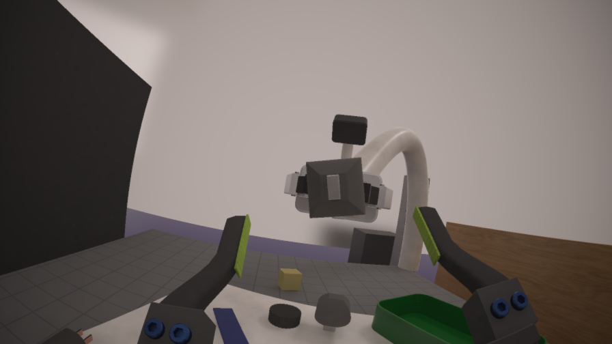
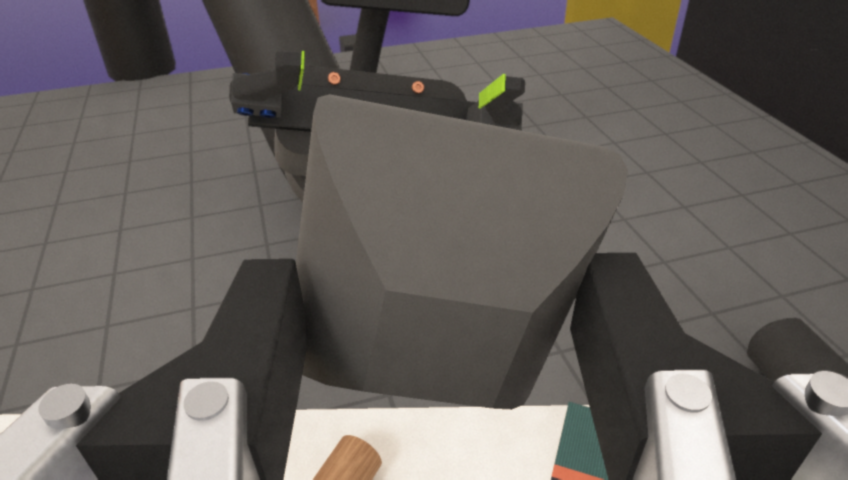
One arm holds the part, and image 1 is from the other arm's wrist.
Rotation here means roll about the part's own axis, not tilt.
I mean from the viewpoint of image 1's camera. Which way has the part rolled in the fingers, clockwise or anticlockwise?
Anticlockwise

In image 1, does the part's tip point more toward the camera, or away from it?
Toward

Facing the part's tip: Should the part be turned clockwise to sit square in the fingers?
Yes

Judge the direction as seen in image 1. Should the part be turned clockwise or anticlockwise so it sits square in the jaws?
Clockwise

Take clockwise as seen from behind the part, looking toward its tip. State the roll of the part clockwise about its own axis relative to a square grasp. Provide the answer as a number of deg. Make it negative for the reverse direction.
13
